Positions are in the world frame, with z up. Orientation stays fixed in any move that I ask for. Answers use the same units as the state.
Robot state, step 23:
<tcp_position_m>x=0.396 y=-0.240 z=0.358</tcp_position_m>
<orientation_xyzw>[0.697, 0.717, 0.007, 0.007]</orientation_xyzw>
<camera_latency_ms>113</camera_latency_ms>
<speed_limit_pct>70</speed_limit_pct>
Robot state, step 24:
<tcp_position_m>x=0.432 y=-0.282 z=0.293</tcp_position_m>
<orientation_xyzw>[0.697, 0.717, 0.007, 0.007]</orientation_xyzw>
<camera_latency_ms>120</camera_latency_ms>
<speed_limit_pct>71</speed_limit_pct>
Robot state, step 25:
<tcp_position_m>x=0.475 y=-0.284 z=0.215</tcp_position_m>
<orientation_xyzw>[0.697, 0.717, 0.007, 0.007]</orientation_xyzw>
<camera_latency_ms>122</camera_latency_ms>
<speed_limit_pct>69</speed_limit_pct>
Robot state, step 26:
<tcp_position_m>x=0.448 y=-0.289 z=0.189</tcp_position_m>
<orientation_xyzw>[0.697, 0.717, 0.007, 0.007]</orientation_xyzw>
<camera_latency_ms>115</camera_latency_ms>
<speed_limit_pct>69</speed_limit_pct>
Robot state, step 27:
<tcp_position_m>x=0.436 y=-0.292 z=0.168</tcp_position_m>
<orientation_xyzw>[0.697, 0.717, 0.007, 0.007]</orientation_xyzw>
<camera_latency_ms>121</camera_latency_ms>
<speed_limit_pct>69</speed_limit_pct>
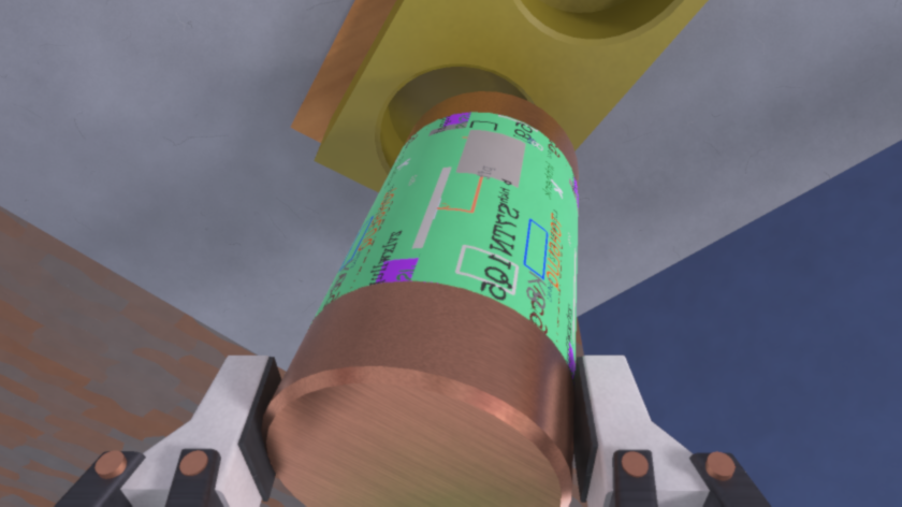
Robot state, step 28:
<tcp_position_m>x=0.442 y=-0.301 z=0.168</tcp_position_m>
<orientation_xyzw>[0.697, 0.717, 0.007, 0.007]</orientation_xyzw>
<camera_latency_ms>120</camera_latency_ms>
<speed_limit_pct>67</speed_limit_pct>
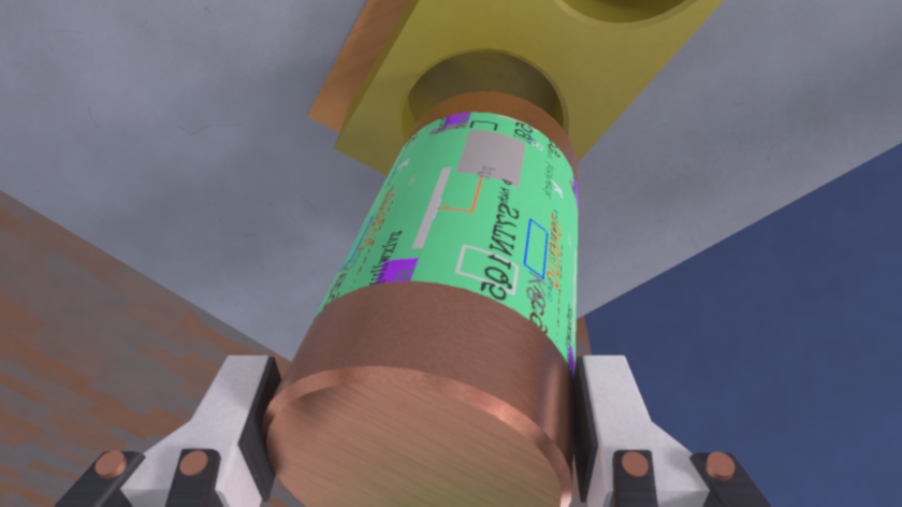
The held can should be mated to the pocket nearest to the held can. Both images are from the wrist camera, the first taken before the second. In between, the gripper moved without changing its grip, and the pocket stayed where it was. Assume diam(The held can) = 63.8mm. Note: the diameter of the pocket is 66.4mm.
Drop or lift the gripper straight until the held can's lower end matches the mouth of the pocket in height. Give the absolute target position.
x=0.442 y=-0.301 z=0.137

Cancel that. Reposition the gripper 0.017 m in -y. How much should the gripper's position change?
x=0.000 y=-0.017 z=0.000

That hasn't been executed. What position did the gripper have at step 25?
x=0.475 y=-0.284 z=0.215
